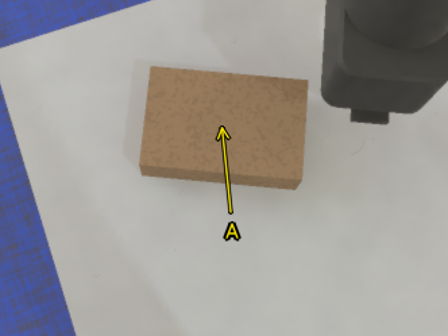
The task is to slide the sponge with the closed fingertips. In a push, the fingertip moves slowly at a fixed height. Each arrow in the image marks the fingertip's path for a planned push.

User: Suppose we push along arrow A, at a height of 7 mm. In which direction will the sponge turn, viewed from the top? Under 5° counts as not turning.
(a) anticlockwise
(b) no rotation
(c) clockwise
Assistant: b
